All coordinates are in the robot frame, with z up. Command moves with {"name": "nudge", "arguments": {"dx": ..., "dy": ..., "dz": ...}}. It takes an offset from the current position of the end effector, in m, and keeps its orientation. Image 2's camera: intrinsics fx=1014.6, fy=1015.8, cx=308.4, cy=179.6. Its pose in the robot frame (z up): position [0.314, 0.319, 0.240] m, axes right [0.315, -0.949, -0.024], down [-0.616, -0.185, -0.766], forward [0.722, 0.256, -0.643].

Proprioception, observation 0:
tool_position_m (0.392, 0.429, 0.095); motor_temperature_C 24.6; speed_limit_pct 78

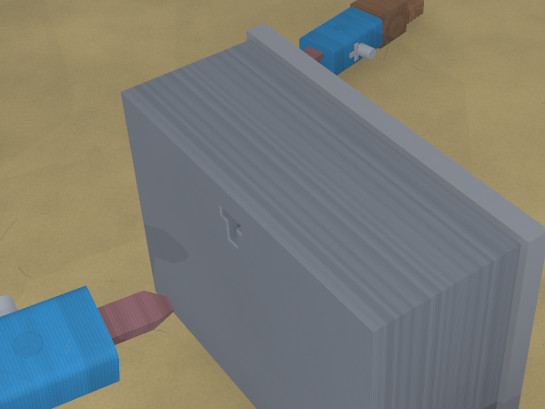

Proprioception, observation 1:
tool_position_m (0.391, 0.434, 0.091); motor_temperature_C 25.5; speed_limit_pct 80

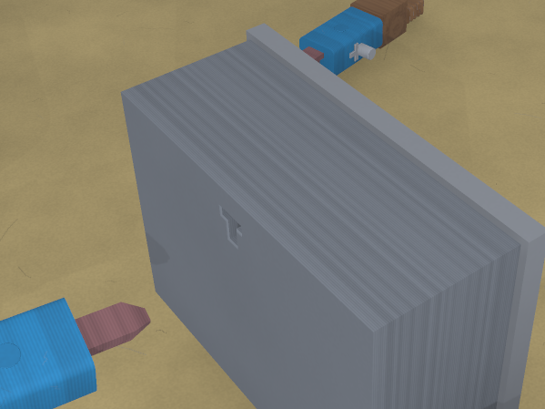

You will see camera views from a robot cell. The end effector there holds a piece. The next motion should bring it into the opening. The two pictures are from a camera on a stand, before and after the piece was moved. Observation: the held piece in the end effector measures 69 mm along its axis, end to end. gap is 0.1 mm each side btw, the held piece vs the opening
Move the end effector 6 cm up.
{"name": "nudge", "arguments": {"dx": 0.000, "dy": 0.000, "dz": 0.060}}
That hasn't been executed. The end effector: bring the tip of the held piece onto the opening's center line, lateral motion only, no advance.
{"name": "nudge", "arguments": {"dx": 0.000, "dy": 0.000, "dz": 0.012}}
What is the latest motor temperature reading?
25.5 C
